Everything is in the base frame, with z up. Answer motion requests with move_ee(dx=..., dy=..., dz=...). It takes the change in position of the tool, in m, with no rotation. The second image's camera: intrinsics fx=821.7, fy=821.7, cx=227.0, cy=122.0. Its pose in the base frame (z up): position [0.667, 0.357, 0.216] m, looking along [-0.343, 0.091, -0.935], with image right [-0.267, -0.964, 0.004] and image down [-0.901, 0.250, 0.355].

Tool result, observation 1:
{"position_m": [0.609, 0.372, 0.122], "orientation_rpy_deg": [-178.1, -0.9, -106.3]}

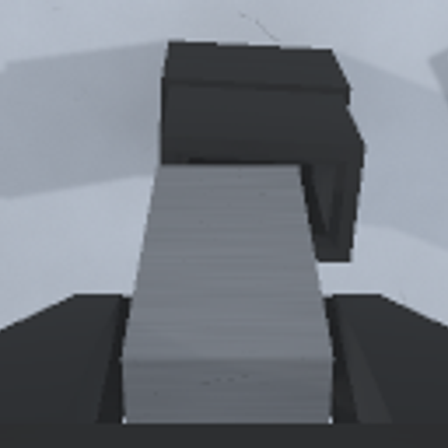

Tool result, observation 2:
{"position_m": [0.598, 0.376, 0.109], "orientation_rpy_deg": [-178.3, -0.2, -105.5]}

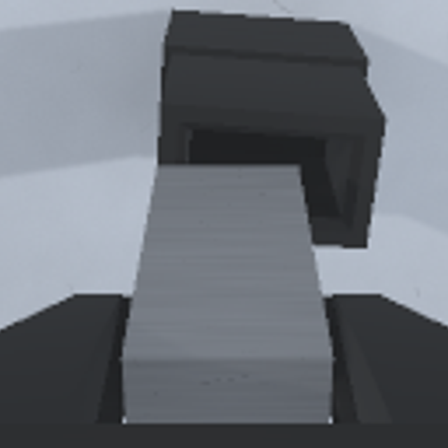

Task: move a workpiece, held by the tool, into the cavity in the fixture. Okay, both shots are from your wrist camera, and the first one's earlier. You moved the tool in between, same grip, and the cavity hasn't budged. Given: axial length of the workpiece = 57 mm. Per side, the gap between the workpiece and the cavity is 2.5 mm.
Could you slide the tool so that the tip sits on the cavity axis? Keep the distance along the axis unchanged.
move_ee(dx=0.000, dy=-0.008, dz=0.000)
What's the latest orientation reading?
[-178.3, -0.2, -105.5]
